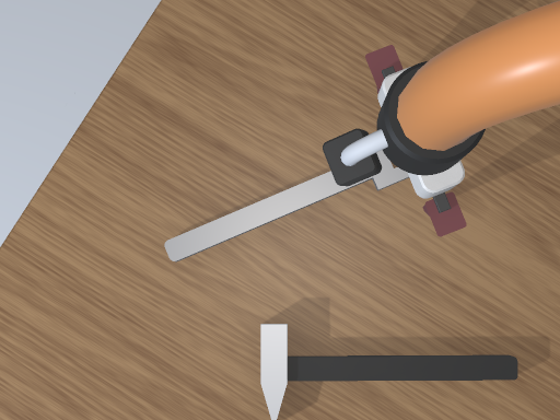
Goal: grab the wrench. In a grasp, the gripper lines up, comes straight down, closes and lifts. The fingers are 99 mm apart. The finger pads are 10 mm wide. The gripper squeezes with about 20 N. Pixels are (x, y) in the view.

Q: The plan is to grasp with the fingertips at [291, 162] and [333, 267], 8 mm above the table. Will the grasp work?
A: Yes
